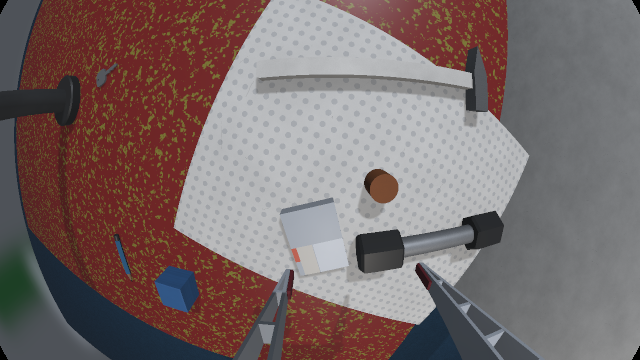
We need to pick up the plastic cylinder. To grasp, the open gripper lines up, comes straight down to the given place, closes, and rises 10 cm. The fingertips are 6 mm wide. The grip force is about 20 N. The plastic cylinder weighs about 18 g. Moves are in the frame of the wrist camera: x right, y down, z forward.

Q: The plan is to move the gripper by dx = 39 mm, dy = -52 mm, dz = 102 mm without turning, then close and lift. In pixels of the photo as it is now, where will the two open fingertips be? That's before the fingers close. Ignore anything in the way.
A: (342, 184) and (411, 183)

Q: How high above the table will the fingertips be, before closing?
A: 10 mm

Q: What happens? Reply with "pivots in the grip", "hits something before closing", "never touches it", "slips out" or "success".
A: success
